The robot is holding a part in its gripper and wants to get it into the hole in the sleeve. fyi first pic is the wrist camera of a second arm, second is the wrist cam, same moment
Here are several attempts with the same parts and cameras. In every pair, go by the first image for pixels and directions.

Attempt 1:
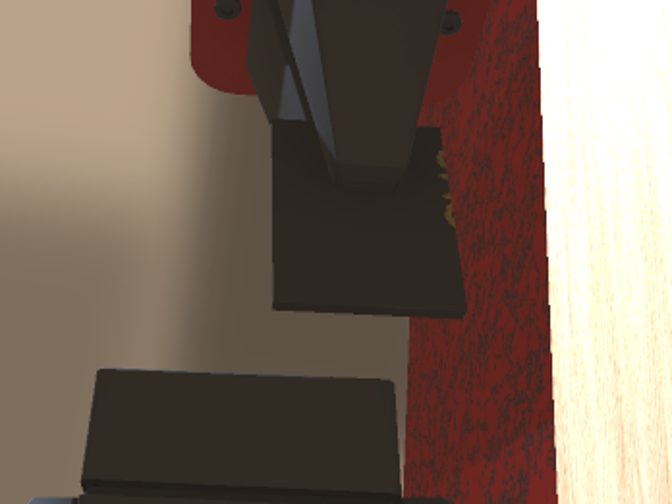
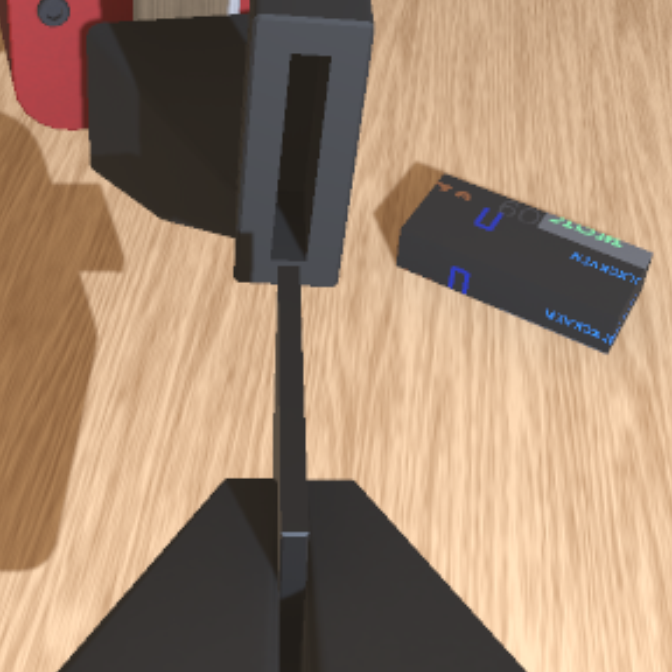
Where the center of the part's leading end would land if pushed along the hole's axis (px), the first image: (373, 402)
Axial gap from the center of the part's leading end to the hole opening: 12.8 mm

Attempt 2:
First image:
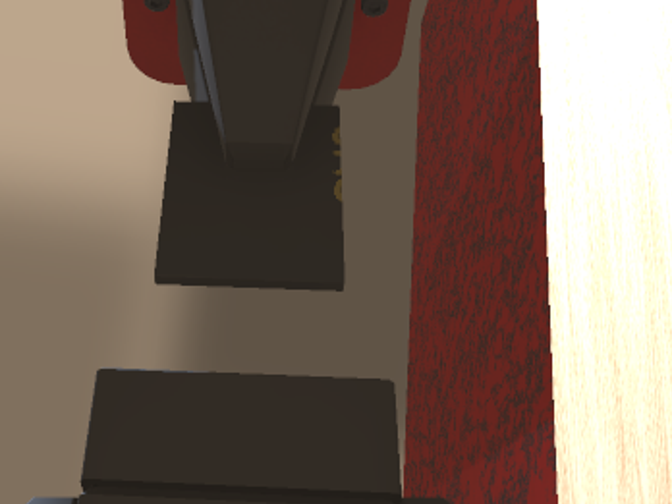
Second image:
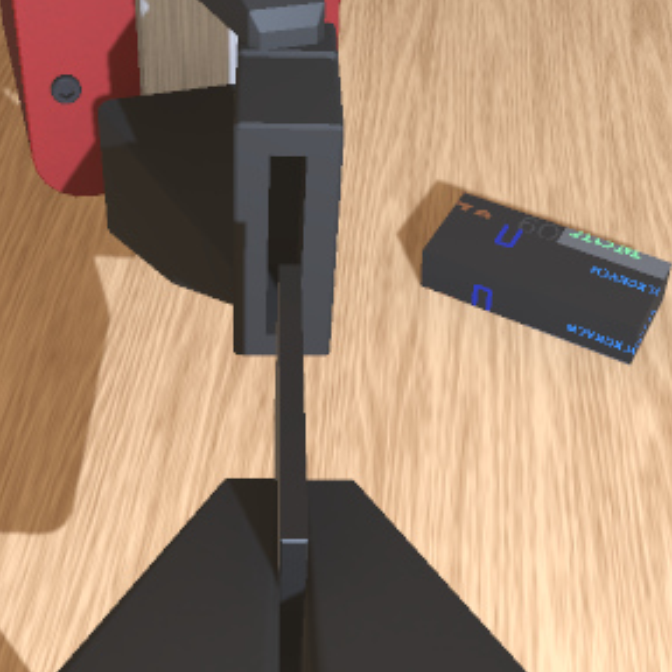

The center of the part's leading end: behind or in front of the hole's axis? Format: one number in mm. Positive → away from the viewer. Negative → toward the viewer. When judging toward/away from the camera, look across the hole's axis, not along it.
0.0
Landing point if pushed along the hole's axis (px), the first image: (244, 397)
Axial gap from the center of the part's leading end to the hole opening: 16.5 mm
